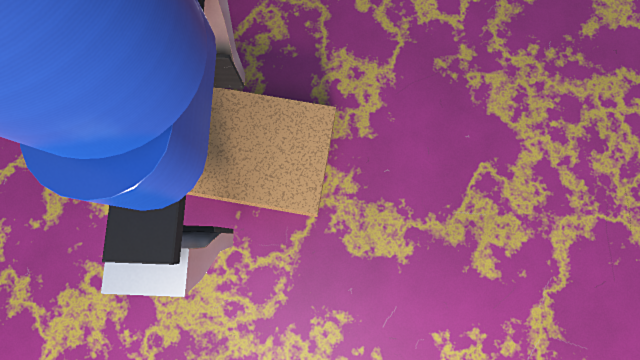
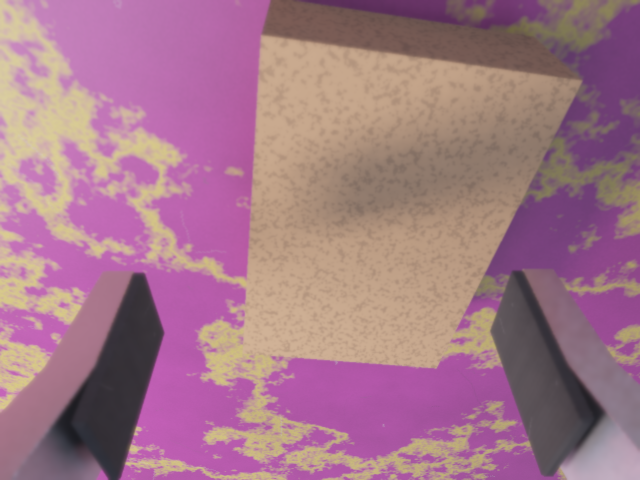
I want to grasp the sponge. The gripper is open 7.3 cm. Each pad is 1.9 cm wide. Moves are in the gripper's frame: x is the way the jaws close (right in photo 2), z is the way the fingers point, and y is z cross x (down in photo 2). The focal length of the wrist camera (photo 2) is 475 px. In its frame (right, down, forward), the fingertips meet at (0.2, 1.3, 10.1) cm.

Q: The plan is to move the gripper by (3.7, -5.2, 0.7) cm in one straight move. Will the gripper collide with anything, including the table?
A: No
